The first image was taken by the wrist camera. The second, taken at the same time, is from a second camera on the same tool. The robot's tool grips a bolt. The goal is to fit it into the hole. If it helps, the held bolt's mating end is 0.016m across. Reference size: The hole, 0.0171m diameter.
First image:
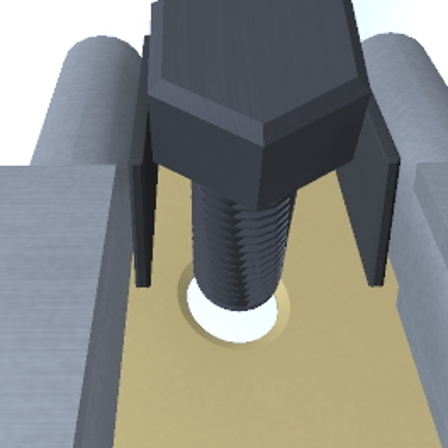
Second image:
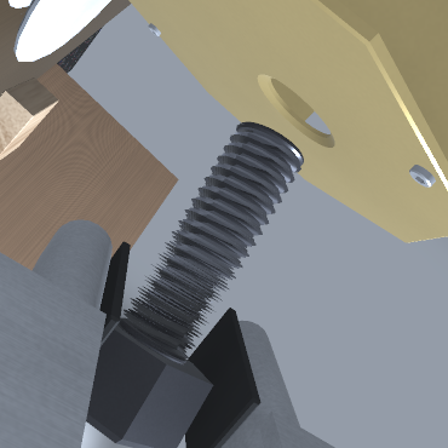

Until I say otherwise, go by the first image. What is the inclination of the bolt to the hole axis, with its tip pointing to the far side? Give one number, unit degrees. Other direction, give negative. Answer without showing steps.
14
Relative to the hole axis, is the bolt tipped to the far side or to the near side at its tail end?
Near side
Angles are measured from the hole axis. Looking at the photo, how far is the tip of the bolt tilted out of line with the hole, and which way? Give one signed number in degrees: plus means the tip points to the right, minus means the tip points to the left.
5°
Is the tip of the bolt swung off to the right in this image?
Yes.
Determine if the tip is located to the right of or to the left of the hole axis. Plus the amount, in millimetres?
Left, 1 mm
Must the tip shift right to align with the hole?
Yes
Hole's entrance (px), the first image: (233, 296)
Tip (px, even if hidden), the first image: (237, 270)
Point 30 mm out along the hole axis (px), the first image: (268, 186)
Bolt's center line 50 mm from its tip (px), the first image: (250, 100)
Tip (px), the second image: (271, 142)
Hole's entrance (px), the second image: (295, 111)
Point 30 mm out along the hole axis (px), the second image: (194, 218)
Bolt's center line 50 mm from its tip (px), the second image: (141, 357)
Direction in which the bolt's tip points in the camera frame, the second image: [0.52, -0.84, 0.14]
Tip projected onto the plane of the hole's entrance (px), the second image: (298, 114)
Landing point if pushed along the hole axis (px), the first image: (229, 296)
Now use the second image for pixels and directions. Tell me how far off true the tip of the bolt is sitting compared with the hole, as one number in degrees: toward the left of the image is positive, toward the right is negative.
12°
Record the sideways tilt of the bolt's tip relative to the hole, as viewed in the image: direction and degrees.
Left, 12°
